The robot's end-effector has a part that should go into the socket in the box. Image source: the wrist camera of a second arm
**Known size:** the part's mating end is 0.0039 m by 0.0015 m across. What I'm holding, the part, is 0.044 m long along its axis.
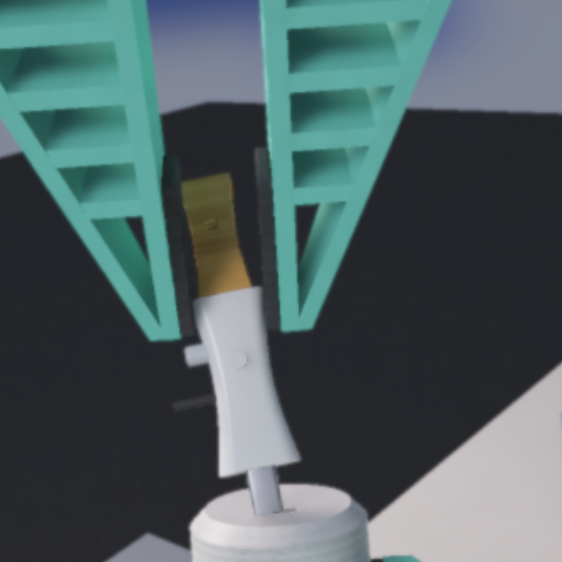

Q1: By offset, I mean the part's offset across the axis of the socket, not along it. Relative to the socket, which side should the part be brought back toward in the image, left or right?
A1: Right
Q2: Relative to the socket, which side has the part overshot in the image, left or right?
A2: Left
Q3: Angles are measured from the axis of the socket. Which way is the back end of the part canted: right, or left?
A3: It's canted left.
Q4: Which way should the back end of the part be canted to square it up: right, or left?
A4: It should be canted right.
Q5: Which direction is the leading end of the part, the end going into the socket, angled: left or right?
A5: right
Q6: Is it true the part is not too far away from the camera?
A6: Yes
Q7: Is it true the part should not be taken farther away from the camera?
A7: No
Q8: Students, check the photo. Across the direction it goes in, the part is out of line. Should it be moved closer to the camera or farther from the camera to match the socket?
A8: Farther
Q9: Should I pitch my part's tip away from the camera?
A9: Yes.
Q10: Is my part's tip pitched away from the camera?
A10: No.
